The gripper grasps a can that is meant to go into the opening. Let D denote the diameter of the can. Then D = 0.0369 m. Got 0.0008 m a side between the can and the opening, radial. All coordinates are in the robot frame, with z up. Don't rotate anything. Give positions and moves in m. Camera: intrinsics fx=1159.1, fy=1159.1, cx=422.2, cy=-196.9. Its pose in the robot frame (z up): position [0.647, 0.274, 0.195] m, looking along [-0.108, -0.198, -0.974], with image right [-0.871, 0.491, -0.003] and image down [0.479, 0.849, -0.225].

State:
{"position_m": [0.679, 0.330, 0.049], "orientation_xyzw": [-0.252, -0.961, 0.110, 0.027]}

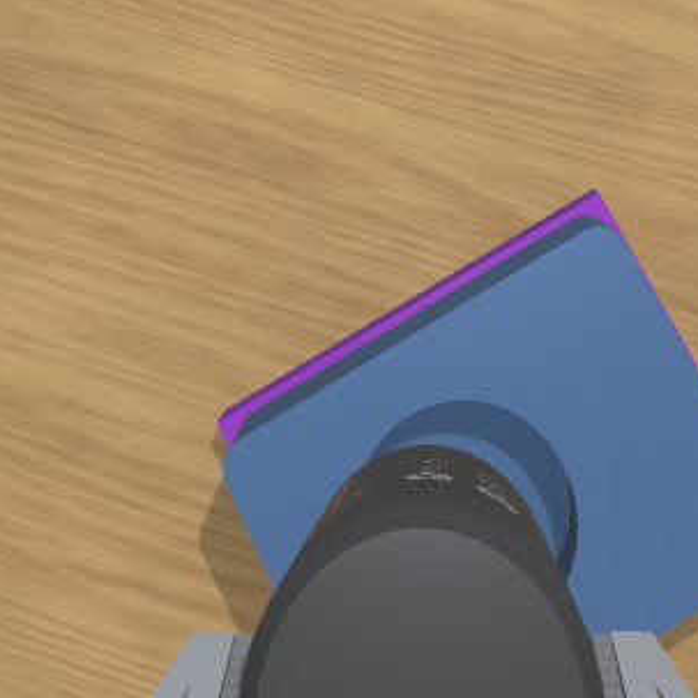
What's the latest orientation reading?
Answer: [-0.252, -0.961, 0.110, 0.027]
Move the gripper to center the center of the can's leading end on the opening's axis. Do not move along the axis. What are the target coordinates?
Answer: [0.674, 0.333, 0.049]
